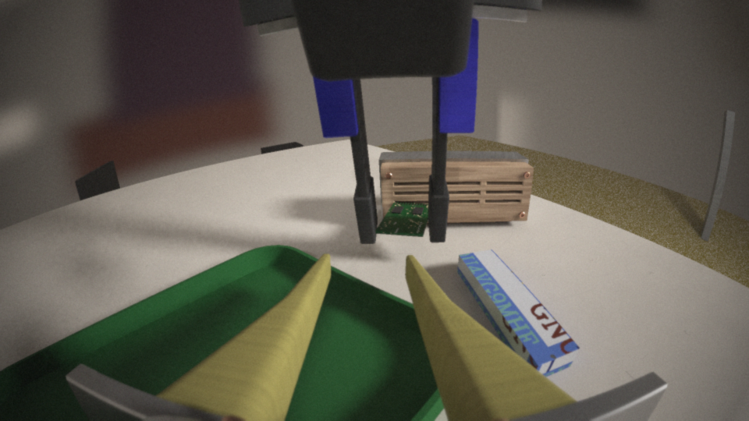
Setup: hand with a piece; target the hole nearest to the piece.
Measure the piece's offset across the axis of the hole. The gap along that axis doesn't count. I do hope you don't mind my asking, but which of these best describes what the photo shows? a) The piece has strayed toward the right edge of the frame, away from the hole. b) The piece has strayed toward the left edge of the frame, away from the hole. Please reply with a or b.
b
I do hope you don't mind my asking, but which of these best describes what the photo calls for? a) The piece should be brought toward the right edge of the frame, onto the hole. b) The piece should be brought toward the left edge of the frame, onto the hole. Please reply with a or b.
a
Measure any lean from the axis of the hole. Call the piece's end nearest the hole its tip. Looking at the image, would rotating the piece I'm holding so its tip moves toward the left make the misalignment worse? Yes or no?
No
